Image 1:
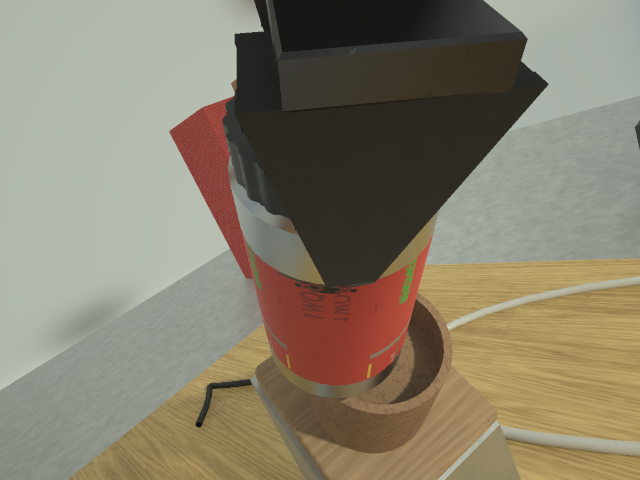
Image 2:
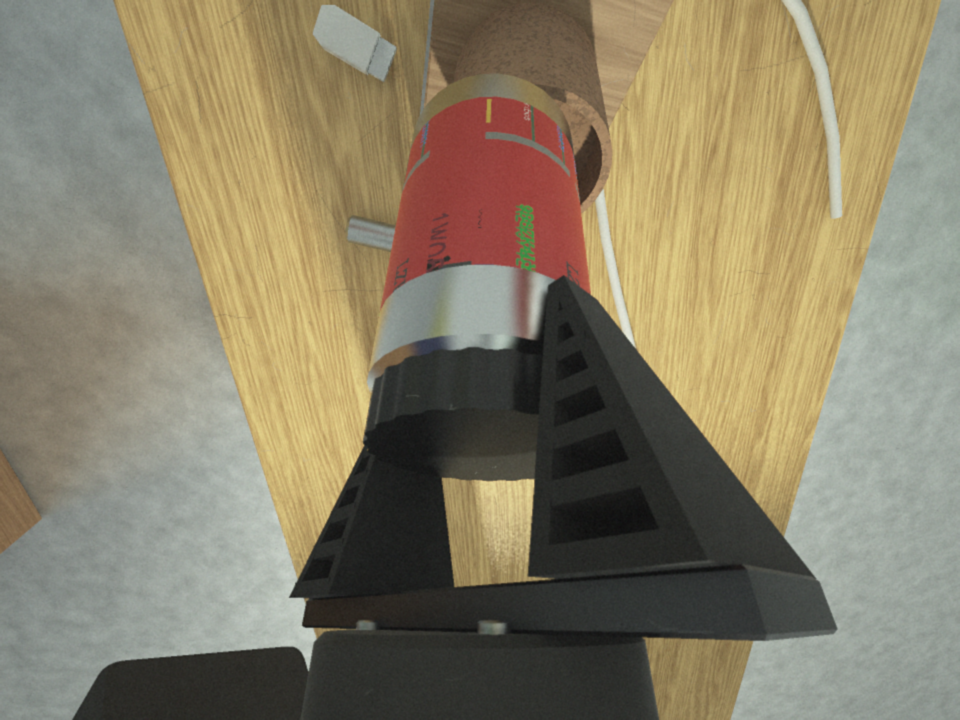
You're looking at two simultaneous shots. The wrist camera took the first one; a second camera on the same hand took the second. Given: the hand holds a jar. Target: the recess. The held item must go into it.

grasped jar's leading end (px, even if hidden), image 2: (491, 156)
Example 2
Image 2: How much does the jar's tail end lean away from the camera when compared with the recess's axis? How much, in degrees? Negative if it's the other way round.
0
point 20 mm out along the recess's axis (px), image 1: (381, 315)
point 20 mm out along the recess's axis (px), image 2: (527, 208)
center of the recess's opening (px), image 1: (377, 339)
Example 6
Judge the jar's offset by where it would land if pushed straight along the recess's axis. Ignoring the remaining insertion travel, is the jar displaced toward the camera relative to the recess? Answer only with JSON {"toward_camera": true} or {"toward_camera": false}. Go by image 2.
{"toward_camera": true}
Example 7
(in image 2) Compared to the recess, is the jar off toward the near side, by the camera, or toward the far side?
Toward the near side, 13.3 mm.
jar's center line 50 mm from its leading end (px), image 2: (488, 265)
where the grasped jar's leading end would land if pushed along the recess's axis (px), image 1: (335, 344)
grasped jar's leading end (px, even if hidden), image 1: (335, 334)
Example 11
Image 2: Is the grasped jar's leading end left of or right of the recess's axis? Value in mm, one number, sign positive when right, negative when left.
-12.7
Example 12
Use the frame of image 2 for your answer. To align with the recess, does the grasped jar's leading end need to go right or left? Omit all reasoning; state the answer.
right
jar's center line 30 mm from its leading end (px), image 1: (335, 293)
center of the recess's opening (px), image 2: (526, 172)
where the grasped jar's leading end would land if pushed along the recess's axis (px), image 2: (492, 140)
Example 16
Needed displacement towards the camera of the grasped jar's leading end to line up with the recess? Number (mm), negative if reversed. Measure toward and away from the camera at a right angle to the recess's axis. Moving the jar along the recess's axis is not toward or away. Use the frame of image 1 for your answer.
-4.7
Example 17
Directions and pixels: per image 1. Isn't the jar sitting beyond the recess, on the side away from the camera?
No
